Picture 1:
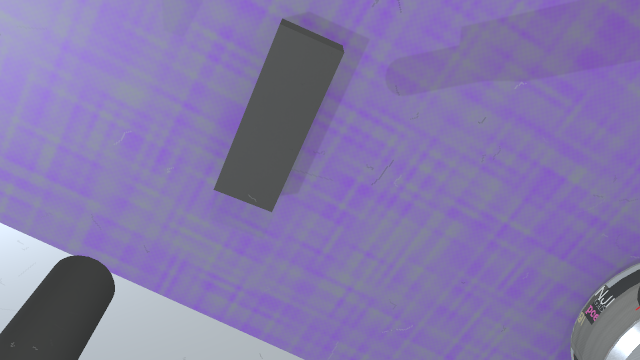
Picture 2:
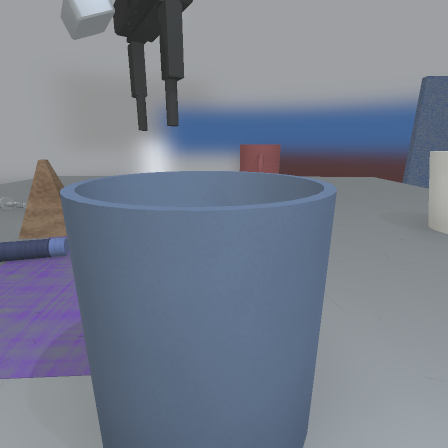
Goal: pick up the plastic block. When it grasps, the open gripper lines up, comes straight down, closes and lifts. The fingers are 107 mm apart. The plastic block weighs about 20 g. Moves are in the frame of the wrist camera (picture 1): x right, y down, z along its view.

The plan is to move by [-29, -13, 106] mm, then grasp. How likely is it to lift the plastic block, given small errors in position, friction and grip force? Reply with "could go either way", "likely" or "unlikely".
unlikely

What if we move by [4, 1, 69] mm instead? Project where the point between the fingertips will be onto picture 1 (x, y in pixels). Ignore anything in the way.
[366, 247]

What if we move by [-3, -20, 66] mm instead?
[346, 184]
